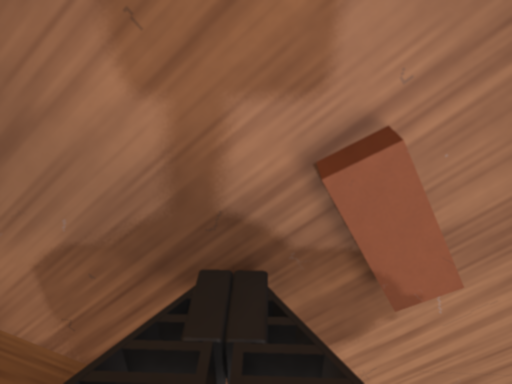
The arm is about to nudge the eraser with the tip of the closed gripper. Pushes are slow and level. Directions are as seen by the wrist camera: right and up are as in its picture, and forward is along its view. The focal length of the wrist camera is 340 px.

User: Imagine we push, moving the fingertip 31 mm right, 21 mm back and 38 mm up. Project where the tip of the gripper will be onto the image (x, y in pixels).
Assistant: (350, 169)

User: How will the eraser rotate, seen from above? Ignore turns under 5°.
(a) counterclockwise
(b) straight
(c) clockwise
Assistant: c
